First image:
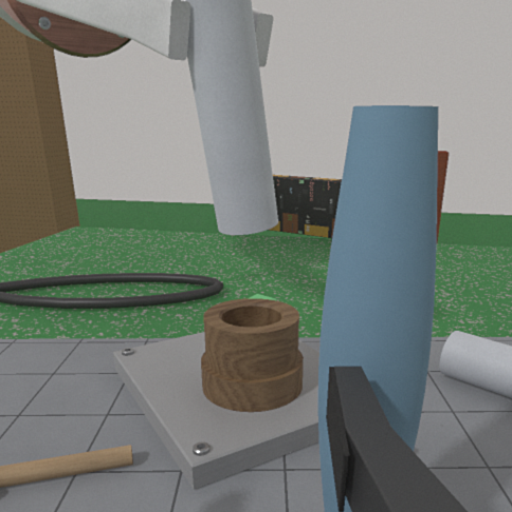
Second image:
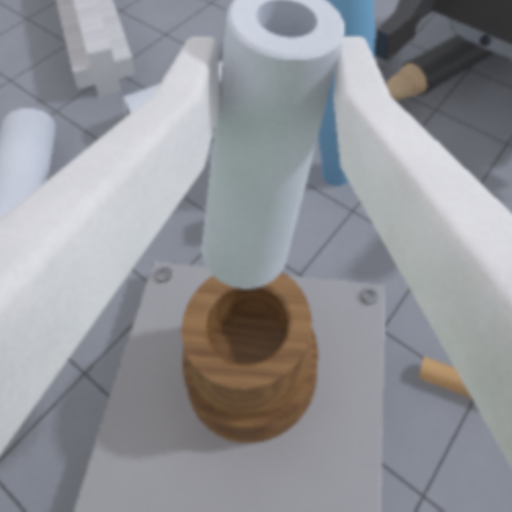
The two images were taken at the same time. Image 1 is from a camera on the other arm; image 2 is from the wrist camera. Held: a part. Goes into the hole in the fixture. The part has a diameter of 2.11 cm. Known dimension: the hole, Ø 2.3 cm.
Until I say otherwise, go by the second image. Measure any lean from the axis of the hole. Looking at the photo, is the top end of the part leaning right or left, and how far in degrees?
Right, 8.8°
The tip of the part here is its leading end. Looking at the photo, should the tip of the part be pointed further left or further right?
It should be pointed further right.
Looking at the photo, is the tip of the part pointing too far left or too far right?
It's pointing too far left.
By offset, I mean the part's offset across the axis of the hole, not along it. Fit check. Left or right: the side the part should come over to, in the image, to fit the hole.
Left
